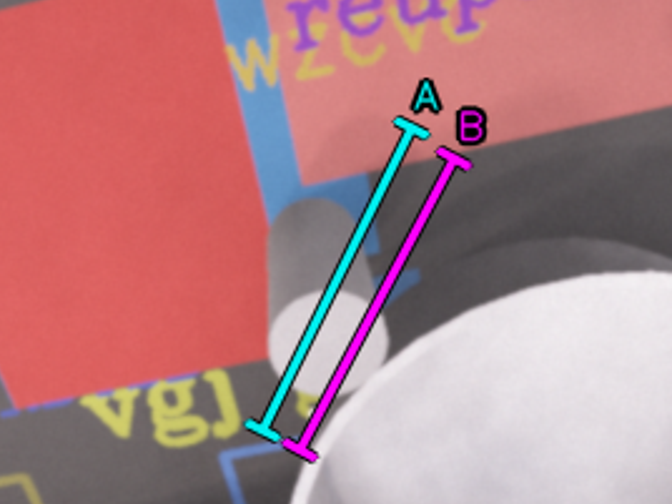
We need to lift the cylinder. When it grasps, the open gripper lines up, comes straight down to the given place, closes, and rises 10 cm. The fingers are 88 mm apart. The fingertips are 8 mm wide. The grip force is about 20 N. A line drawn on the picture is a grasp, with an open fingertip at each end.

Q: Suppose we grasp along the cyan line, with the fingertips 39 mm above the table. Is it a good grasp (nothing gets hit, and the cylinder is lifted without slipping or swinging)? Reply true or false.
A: true
